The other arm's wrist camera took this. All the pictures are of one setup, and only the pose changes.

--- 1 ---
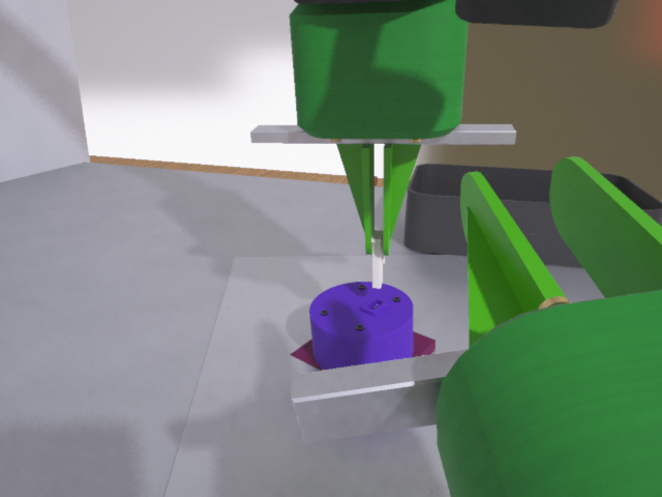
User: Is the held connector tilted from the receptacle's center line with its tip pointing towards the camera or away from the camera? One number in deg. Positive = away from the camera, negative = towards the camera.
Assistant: 1.2
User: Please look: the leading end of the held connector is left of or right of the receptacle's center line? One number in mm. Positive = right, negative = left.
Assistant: 1.8
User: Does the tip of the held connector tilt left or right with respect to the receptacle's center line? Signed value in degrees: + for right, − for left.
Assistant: -1.4
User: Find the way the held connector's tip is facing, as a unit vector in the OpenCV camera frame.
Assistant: [0.04, 0.89, 0.45]

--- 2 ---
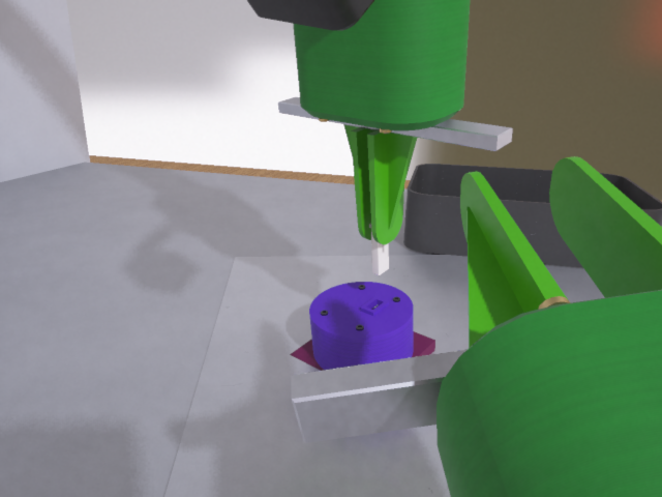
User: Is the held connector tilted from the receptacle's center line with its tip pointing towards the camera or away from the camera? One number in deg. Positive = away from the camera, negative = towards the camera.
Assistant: 3.3
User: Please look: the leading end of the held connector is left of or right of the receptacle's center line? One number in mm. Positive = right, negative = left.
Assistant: 3.6
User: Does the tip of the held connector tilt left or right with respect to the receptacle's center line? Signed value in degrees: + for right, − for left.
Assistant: -0.4
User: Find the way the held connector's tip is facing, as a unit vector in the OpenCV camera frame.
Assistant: [0.06, 0.87, 0.48]

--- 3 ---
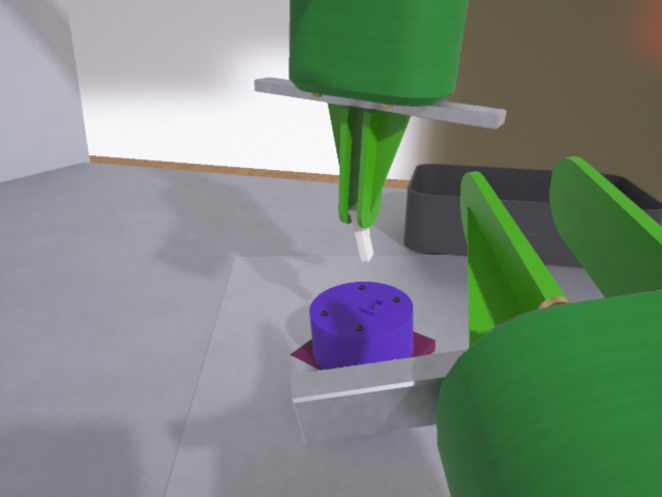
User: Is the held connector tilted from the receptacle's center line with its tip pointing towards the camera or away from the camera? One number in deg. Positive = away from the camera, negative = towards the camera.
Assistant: 0.0
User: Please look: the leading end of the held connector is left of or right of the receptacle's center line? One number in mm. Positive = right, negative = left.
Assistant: -3.0
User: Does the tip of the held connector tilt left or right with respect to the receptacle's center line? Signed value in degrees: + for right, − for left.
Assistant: 9.0
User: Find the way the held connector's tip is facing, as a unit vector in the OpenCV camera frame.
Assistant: [0.22, 0.88, 0.41]

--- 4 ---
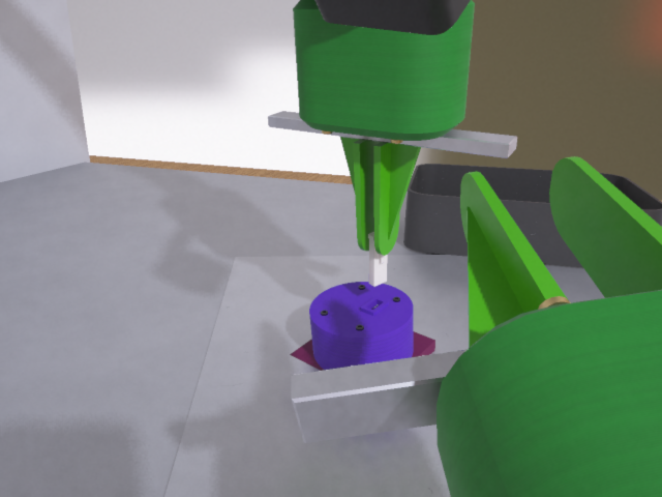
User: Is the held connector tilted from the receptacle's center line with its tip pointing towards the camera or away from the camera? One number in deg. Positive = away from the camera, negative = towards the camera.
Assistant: 1.5
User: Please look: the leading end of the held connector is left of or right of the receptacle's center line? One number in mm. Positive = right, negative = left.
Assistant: 2.0
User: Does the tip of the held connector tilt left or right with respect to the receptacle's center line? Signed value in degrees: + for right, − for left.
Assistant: -2.1
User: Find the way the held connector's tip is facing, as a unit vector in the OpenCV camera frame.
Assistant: [0.03, 0.89, 0.46]

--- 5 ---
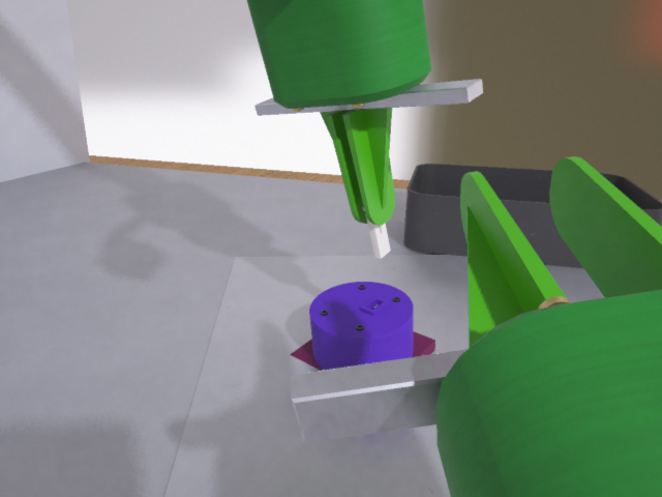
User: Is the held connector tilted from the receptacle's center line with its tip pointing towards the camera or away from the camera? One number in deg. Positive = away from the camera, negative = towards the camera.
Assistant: 1.3
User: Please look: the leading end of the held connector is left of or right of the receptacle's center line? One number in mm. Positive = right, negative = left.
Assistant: 4.9
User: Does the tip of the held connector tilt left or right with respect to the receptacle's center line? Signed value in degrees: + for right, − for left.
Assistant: 8.9
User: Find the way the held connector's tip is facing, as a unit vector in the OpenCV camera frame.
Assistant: [0.22, 0.87, 0.43]

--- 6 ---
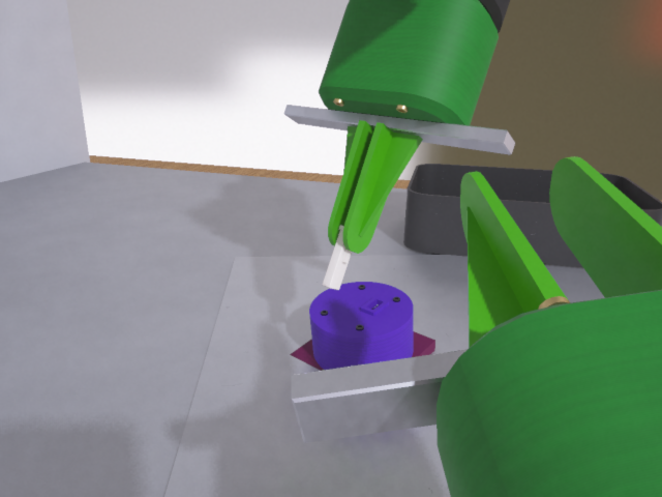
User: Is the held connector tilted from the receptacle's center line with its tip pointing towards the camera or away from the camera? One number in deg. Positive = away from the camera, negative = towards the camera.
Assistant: -28.0
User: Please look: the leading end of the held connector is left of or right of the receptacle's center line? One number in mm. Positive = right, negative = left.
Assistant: -21.7
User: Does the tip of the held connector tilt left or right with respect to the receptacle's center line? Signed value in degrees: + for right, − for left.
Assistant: -21.6
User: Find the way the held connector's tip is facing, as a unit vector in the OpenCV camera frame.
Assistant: [-0.32, 0.95, -0.03]

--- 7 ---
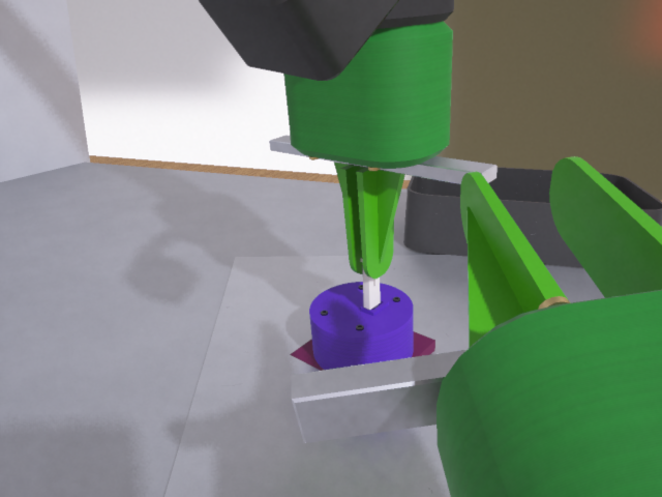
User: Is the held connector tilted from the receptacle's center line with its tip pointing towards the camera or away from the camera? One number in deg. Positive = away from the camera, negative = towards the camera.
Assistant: -0.7
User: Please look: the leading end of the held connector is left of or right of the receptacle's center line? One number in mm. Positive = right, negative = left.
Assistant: -1.5
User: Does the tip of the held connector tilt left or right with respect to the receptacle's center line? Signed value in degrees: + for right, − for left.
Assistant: -0.6
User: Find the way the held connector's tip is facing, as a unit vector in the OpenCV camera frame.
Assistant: [0.06, 0.91, 0.42]

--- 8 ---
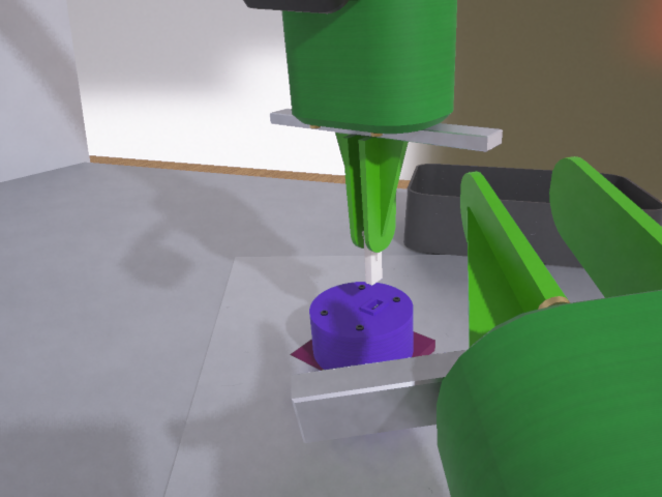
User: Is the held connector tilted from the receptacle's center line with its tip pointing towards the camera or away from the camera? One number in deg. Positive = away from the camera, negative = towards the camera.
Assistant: 0.0
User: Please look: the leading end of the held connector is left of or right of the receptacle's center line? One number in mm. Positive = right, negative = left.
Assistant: 0.0
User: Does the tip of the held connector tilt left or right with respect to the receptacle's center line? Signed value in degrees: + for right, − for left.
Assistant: 0.0
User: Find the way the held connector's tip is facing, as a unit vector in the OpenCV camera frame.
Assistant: [0.07, 0.90, 0.43]
